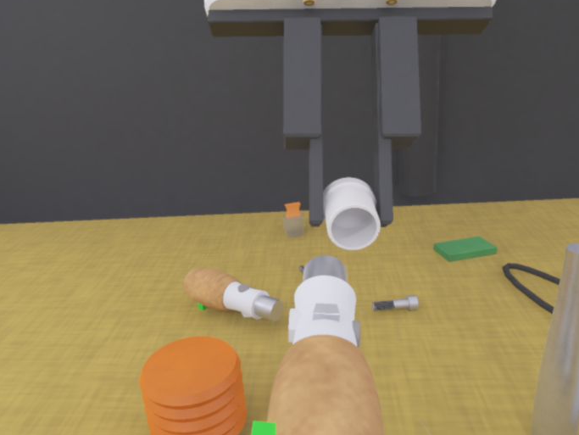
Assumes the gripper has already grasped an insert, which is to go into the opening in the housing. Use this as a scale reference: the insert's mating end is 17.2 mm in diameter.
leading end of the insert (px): (325, 271)
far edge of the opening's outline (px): (357, 247)
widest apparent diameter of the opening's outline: 46 px
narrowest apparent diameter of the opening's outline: 39 px
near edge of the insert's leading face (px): (321, 255)
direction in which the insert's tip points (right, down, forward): [0.10, -0.52, 0.85]
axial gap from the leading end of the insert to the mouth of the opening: 3 mm
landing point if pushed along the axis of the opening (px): (324, 268)
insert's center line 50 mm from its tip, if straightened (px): (336, 360)
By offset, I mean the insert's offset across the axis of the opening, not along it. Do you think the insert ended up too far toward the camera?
No
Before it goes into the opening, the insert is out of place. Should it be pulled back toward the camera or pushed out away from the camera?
Pulled back
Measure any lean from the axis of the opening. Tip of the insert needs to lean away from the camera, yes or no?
Yes
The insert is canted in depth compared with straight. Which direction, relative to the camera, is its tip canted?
Toward the camera
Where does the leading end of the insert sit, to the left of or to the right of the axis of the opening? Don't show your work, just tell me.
left
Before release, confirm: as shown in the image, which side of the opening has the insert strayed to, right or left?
Left
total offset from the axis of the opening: 21 mm
